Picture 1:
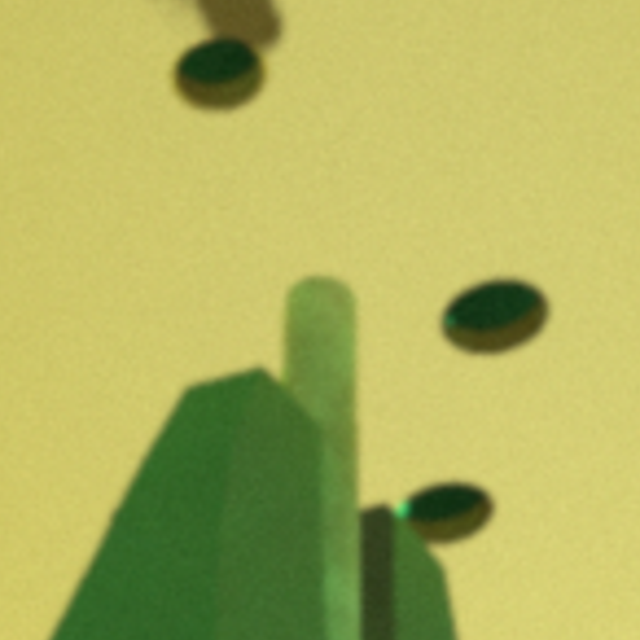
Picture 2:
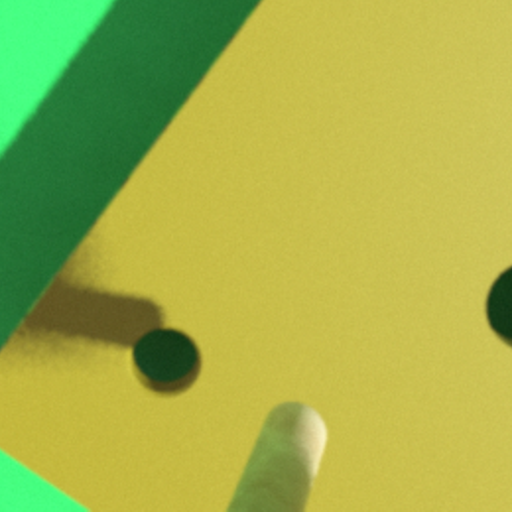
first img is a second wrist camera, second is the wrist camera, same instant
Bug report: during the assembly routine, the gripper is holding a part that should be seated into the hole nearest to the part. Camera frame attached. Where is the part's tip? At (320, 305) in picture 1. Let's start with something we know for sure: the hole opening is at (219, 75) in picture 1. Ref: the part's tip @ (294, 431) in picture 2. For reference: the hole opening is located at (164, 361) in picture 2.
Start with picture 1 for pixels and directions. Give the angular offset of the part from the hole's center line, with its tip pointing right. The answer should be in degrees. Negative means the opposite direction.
6.2
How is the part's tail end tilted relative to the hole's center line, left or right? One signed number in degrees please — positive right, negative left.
-6.2
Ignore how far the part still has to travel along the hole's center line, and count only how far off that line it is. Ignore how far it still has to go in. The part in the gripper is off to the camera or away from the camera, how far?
Away from the camera, 8.9 mm.
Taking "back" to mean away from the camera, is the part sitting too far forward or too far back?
too far back
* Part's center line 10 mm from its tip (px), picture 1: (319, 399)
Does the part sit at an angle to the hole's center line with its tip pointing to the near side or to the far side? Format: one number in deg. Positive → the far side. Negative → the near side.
13.5
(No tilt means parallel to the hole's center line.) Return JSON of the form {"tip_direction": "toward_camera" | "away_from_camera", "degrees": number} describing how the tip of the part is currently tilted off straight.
{"tip_direction": "away_from_camera", "degrees": 13.5}
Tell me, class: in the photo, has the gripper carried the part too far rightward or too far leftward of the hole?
It has carried it too far rightward.
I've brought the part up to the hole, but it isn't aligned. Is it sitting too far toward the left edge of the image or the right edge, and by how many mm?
The right edge, 3.9 mm
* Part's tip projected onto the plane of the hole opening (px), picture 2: (280, 360)
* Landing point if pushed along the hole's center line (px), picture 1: (295, 167)
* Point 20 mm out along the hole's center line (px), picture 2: (155, 486)
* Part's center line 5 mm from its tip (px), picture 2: (282, 466)
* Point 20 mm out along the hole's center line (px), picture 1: (253, 300)
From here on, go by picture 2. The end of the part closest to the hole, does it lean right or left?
It leans right.
